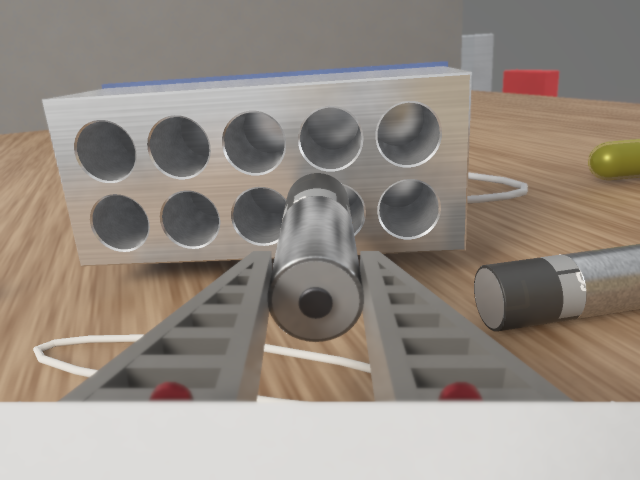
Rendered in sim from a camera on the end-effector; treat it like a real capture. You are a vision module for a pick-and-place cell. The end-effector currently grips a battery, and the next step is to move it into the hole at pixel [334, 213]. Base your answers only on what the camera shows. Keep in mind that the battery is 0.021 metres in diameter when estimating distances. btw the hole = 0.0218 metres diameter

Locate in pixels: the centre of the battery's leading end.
(317,202)

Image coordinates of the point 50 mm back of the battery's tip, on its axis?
(316,263)

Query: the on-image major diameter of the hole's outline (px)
59 px

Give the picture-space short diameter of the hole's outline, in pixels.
56 px

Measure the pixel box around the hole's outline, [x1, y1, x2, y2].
[305, 184, 363, 240]

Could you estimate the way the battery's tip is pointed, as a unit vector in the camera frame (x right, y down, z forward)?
[0.01, -0.37, 0.93]

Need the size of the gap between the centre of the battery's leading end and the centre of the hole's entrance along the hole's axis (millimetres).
15.8 mm

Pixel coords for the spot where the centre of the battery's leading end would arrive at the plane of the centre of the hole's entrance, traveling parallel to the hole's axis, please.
(319,191)

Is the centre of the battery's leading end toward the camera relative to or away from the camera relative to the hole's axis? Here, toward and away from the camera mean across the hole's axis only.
Toward

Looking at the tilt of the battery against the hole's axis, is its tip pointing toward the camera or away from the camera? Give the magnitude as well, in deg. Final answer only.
Toward, 1°

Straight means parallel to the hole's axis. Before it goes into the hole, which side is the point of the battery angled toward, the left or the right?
It's angled toward the left.

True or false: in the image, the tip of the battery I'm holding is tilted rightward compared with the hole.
False
